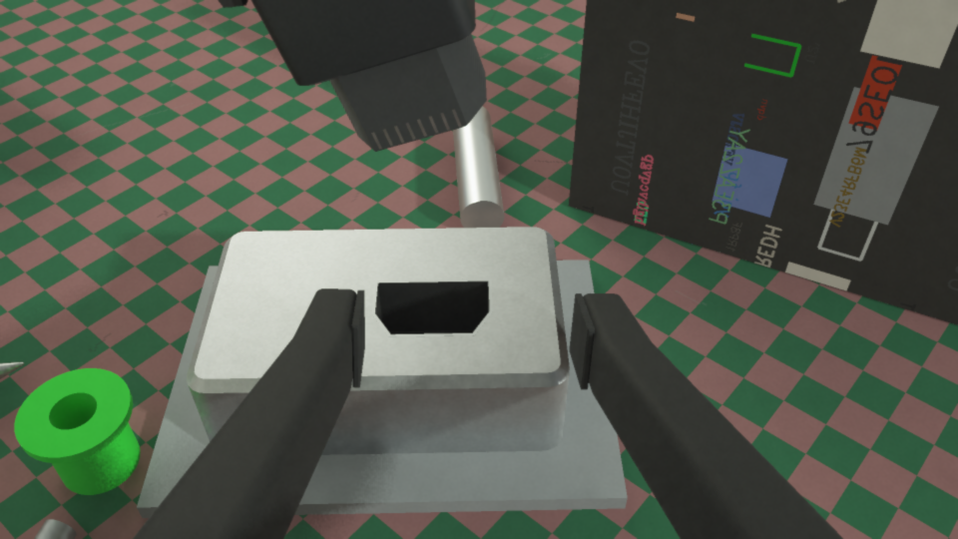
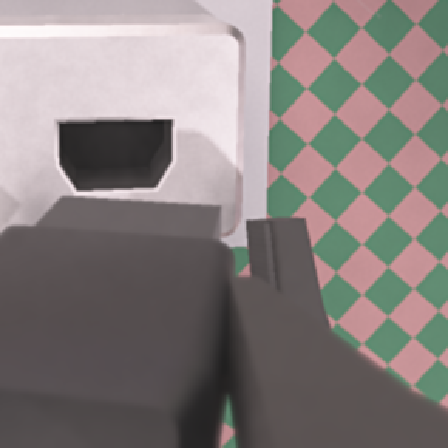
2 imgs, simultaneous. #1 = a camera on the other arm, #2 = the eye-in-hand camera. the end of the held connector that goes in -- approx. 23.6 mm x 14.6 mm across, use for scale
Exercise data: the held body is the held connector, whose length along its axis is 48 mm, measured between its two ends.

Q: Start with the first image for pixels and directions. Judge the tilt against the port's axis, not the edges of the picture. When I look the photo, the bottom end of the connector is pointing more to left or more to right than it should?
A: right
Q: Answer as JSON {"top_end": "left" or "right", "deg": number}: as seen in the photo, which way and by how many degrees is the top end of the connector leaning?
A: {"top_end": "left", "deg": 18}
